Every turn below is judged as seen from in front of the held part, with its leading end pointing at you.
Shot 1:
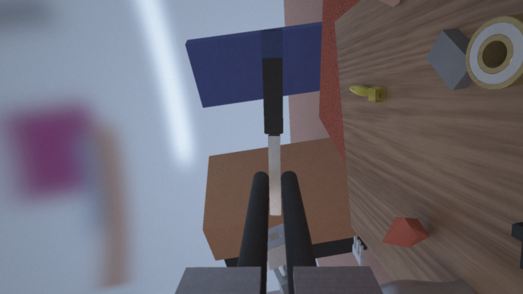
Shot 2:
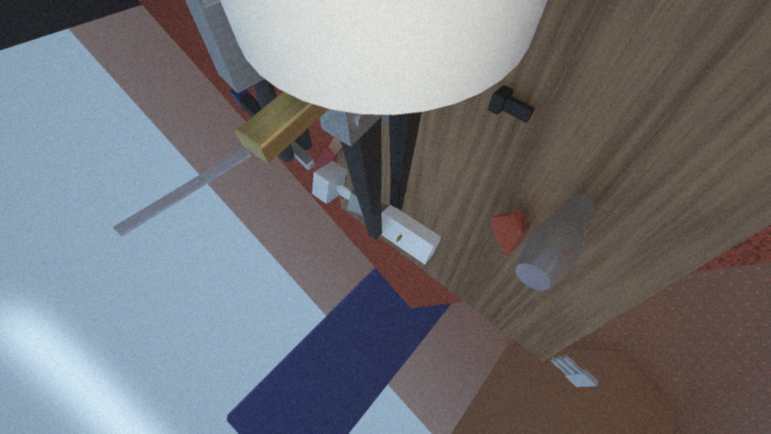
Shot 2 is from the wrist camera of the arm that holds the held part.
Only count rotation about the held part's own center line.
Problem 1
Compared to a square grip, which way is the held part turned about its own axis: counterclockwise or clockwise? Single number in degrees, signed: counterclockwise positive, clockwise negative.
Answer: 20.5
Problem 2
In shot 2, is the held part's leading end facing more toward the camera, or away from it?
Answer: away
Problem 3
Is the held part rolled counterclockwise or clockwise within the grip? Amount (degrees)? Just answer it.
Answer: counterclockwise, 20.5°
